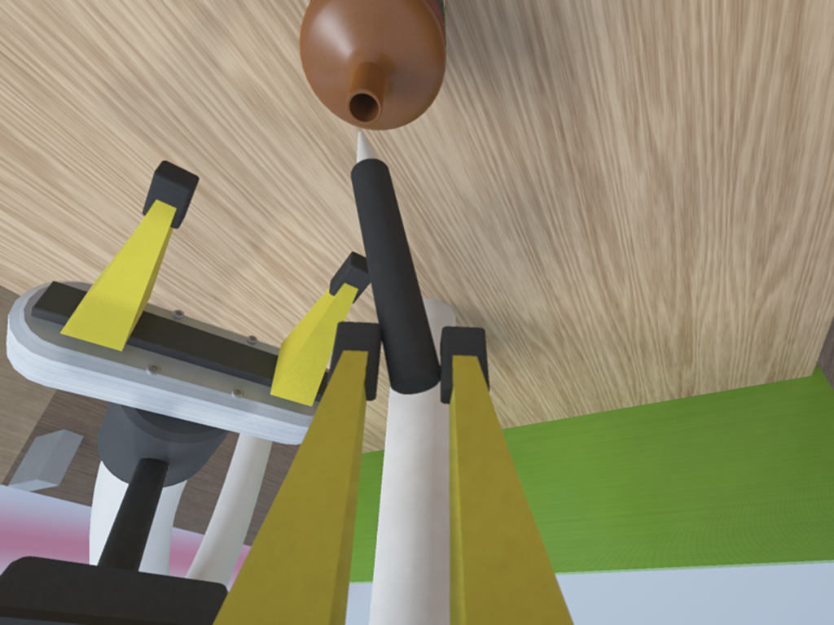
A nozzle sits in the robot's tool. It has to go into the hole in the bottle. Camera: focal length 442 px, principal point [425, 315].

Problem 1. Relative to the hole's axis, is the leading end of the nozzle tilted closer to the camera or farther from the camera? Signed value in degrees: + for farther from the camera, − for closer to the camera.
-1
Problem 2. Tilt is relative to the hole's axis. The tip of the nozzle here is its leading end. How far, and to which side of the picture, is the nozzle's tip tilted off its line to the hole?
14° to the left
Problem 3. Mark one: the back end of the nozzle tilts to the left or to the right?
right
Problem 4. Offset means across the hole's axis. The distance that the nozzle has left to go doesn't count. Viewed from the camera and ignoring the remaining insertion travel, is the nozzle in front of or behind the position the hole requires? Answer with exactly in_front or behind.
behind
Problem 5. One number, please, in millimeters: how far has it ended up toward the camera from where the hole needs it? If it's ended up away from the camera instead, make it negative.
-3.5 mm
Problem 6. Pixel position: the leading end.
[360, 133]
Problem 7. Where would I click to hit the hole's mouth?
[363, 107]
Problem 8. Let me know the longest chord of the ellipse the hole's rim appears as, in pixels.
31
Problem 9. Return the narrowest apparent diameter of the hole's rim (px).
27
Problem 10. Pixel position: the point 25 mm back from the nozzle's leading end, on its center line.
[371, 180]
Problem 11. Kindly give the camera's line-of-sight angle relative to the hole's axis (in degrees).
29
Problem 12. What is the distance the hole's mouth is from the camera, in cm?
18.2 cm
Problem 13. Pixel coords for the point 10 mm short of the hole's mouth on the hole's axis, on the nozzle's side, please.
[361, 122]
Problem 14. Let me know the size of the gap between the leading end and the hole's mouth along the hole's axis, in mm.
11.2
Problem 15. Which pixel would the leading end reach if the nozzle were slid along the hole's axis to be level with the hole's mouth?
[364, 117]
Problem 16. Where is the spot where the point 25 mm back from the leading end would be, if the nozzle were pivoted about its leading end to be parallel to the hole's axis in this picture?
[352, 175]
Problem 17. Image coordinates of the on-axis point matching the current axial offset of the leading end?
[360, 124]
